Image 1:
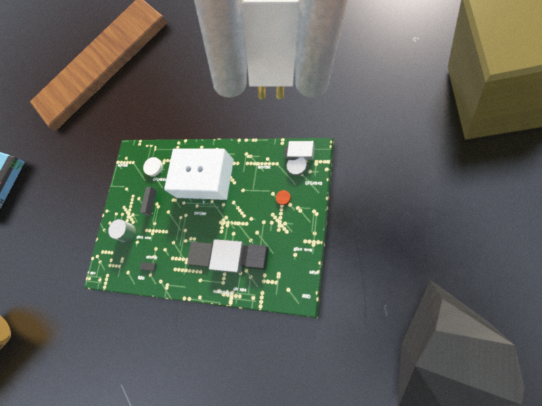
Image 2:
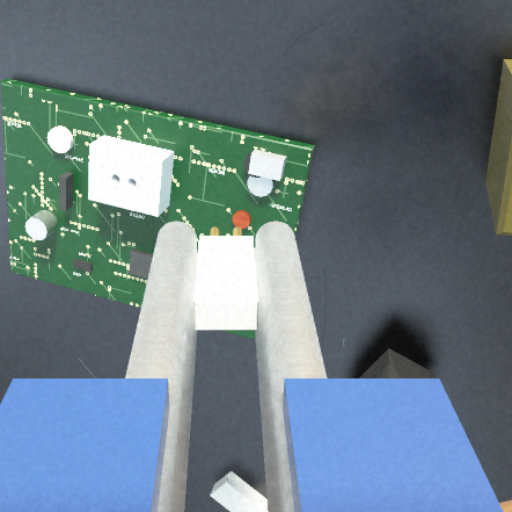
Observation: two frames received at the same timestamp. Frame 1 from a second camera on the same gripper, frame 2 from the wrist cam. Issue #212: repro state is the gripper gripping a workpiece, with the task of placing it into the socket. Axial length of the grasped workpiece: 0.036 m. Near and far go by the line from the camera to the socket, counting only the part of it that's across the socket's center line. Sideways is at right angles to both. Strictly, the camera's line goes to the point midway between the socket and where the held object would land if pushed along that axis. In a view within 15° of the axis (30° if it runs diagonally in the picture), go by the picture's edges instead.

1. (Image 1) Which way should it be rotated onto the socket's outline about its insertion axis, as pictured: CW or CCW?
CW
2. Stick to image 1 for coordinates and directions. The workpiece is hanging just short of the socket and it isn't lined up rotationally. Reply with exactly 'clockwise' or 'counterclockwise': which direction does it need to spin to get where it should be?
clockwise
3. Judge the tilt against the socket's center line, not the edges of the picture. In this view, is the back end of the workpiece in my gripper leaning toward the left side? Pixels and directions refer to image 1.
No
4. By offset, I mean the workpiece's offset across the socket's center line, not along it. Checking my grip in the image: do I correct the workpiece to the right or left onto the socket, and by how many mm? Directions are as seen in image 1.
Left, 34.2 mm
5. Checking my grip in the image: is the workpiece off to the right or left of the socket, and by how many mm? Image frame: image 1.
Right, 34.2 mm
